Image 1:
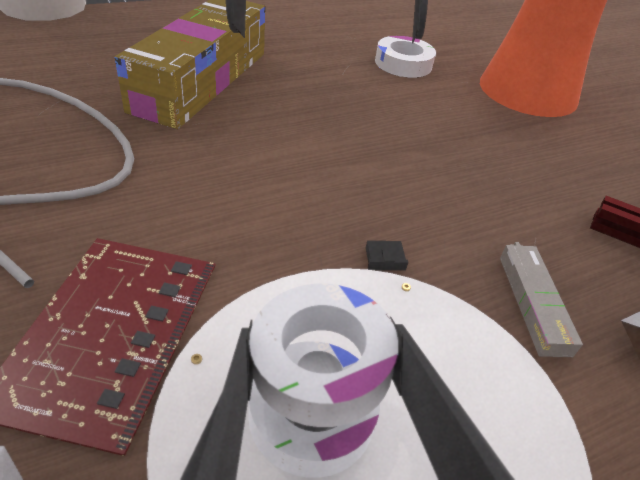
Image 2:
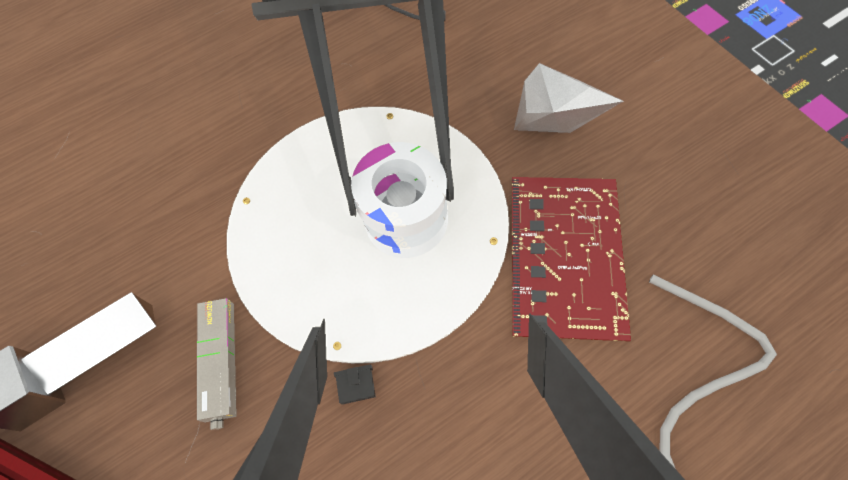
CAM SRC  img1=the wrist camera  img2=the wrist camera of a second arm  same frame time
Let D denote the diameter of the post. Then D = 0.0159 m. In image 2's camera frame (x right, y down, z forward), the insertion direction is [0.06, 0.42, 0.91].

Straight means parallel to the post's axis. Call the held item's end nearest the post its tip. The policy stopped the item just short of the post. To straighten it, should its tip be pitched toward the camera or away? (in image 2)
Its tip should be pitched toward the camera.

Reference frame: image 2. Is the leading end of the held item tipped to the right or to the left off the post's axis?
Left

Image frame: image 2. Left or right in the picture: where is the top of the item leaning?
Right

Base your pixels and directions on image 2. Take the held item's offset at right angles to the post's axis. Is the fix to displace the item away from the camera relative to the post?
Yes

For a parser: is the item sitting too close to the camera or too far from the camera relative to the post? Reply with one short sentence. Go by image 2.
It is too close to the camera.

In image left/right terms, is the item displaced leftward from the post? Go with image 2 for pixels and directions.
Yes
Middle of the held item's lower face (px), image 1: [322, 362]
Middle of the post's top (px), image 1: [319, 370]
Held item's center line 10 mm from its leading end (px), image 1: [323, 344]
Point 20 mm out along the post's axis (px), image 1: [326, 335]
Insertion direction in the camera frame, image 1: [-0.10, 0.71, 0.69]
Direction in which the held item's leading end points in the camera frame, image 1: [-0.03, 0.74, 0.67]
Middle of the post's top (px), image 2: [401, 194]
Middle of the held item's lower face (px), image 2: [399, 195]
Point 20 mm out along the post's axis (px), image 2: [397, 174]
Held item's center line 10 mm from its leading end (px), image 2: [399, 186]
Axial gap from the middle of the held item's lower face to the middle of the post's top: 1.9 mm
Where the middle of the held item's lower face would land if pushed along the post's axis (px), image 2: [400, 197]
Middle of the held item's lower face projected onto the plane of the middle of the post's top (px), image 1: [321, 365]

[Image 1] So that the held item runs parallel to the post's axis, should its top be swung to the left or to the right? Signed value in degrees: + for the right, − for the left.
4.2

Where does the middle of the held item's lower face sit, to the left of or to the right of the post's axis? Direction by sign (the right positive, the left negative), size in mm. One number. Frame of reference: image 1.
0.4
